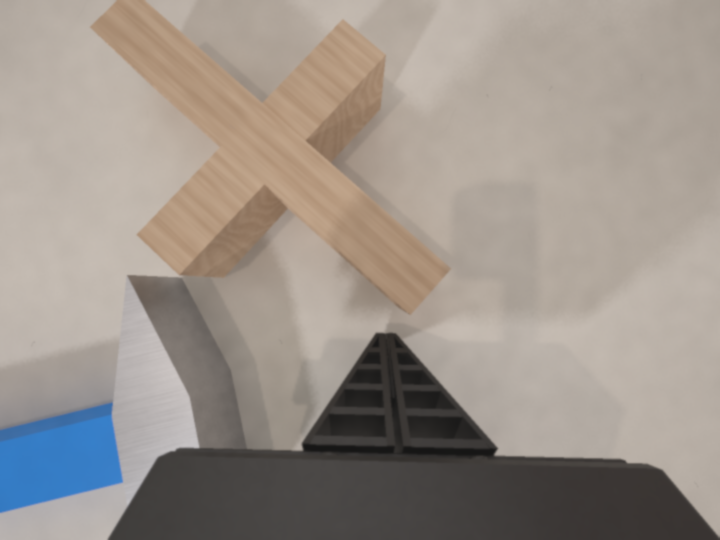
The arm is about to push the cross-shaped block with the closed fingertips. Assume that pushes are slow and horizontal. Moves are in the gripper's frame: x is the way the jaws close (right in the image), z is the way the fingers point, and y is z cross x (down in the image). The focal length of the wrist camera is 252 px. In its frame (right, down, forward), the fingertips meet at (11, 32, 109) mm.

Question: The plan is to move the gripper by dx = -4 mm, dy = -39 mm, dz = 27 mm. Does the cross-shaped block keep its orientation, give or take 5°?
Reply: No
